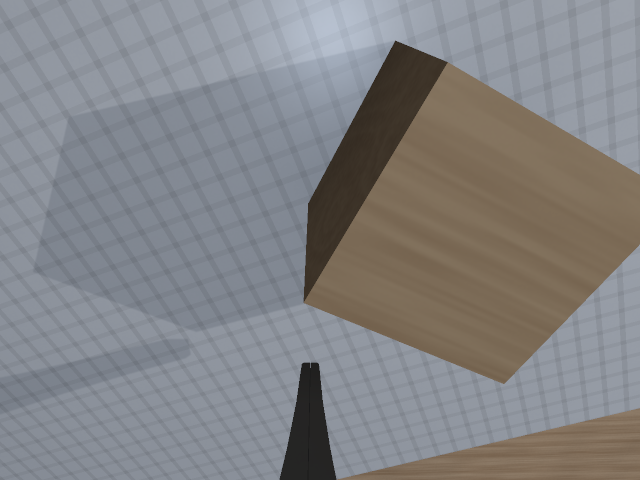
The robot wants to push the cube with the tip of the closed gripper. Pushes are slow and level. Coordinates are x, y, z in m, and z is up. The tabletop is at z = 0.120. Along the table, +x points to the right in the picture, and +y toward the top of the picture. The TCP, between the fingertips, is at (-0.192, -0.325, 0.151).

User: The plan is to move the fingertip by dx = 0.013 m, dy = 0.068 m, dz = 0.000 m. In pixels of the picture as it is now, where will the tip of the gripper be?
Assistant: (357, 172)

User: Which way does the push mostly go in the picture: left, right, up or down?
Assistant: up

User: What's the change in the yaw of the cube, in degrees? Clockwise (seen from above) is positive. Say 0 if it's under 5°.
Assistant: 38
